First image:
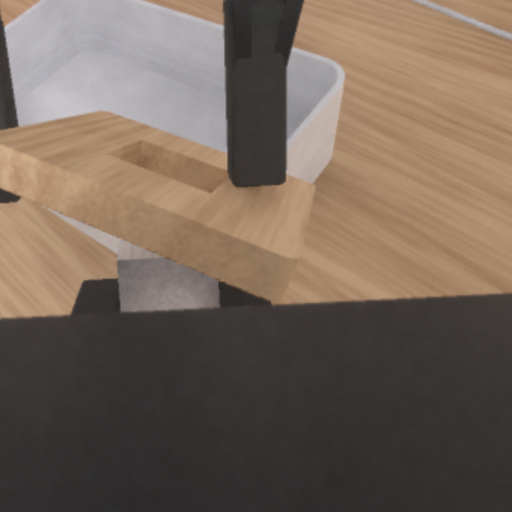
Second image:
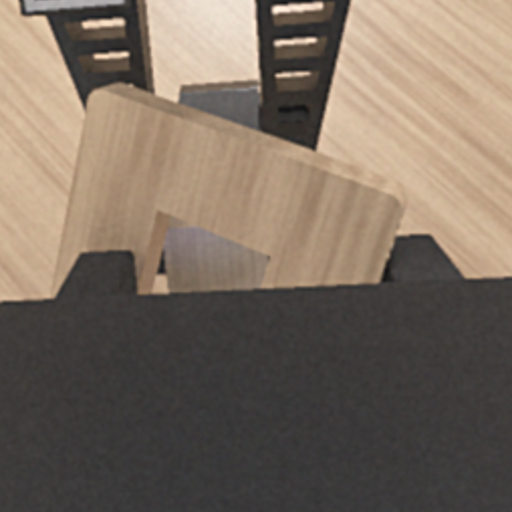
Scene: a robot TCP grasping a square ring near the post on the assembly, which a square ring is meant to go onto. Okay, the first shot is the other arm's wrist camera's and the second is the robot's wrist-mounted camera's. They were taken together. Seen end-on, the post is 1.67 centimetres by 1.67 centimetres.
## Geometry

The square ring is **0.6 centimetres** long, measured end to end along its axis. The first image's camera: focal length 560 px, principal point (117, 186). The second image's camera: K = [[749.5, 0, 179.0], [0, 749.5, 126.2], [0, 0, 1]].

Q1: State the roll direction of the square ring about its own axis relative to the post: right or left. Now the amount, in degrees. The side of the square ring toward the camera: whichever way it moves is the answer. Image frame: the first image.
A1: Left, 18°
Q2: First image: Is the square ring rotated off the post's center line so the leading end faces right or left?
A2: Left
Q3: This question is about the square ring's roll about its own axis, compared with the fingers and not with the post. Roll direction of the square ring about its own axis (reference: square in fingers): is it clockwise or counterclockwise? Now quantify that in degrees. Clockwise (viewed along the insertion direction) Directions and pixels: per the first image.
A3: Clockwise, 19°
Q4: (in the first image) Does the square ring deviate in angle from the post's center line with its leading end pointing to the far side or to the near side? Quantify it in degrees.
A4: Far side, 6°
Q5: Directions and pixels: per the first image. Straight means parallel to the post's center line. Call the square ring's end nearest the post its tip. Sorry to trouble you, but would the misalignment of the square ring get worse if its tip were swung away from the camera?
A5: Yes
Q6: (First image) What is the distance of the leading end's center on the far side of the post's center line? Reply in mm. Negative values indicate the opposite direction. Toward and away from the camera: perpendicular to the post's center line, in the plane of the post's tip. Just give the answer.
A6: -6
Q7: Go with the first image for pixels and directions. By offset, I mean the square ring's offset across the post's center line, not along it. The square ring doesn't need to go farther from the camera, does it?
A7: Yes, it does.
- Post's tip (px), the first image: (165, 241)
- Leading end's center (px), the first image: (162, 197)
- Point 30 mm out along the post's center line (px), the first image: (154, 73)
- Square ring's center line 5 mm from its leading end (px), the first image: (170, 170)
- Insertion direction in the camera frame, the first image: [0.08, 0.98, 0.21]
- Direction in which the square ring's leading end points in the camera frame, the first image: [-0.26, 0.91, 0.31]
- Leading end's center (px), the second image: (213, 269)
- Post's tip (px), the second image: (217, 272)
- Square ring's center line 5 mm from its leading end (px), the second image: (200, 282)
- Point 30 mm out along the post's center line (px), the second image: (214, 388)
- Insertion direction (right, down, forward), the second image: [0.06, -0.29, 0.95]
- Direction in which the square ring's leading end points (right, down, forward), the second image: [0.41, -0.21, 0.89]
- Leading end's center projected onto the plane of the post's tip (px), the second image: (215, 241)
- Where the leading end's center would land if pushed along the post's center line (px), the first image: (165, 252)
